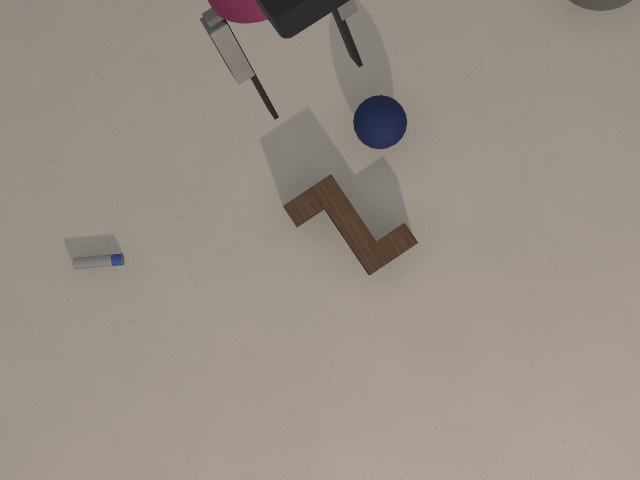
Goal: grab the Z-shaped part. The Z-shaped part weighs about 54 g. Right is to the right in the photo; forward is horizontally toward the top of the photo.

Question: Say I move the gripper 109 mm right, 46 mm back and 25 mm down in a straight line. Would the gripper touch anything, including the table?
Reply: No
